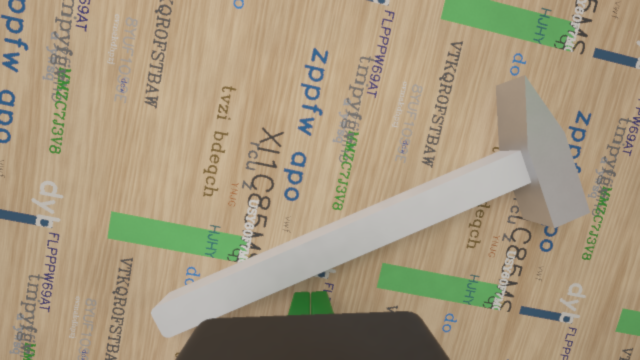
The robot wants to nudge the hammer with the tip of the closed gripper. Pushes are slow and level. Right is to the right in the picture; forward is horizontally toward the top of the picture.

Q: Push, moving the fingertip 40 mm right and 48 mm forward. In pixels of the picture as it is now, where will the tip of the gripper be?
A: (382, 216)

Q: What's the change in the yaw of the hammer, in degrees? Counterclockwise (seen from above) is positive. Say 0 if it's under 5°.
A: -13
